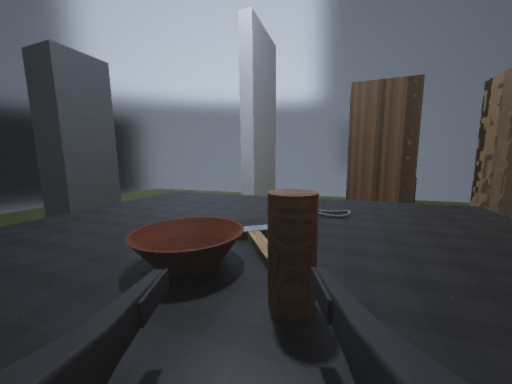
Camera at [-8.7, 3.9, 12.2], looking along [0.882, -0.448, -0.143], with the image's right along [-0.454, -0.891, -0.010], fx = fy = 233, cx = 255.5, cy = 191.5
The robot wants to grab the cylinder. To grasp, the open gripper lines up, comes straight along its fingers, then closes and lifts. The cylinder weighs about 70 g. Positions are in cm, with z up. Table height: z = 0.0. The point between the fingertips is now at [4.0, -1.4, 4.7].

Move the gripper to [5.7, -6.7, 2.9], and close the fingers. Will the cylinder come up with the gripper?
Yes

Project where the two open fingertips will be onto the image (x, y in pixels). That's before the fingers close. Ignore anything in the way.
[237, 274] and [347, 272]

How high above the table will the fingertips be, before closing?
2.9 cm
